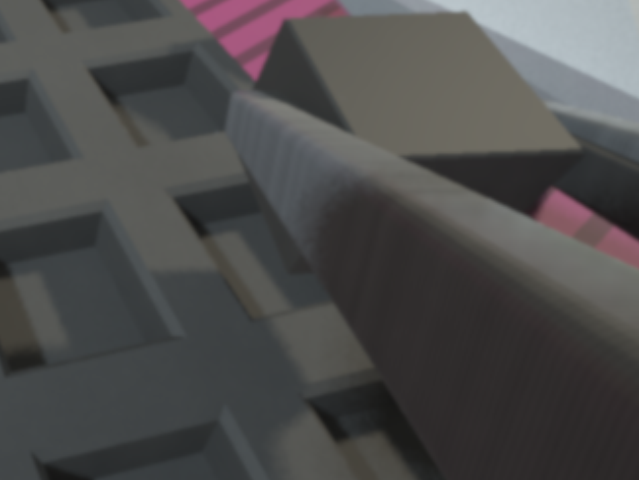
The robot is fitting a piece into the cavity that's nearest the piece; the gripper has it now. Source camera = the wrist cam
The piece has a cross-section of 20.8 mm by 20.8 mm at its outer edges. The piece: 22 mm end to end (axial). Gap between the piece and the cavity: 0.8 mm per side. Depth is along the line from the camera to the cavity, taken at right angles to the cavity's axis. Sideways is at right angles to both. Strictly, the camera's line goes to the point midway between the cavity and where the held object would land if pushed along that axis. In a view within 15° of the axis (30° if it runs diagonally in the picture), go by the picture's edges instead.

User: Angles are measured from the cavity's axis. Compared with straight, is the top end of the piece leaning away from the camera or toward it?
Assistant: Toward
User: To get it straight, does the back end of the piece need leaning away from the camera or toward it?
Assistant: Away from the camera
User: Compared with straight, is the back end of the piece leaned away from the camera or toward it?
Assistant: Toward the camera
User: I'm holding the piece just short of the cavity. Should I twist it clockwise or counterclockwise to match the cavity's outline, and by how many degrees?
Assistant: Counterclockwise, 12 degrees.
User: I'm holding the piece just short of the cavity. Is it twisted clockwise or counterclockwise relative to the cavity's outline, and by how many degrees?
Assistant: Clockwise, 12 degrees.
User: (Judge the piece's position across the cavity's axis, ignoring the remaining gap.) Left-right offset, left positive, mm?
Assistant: -4.4 mm
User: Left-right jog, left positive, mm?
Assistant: 4.4 mm
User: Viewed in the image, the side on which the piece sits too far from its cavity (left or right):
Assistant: Right
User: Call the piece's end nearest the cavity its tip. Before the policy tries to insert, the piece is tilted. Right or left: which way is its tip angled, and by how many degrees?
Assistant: Left, 4 degrees
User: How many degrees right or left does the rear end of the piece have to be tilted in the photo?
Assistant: 4° left.
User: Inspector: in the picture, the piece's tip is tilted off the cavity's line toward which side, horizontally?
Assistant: Left
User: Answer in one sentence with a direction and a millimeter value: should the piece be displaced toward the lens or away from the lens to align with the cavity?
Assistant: It should be displaced 5.6 mm away from the lens.
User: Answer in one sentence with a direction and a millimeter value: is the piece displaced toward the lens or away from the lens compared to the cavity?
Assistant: It is displaced 5.6 mm toward the lens.
